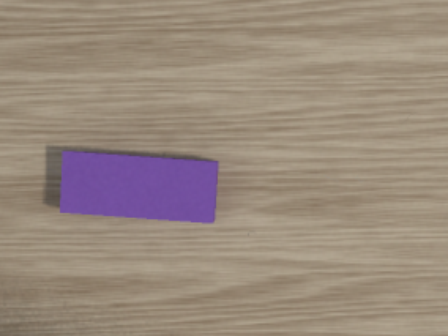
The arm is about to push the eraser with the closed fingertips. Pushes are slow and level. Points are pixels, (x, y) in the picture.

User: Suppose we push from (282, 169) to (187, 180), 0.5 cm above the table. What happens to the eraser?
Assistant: It slides along with almost no turn.
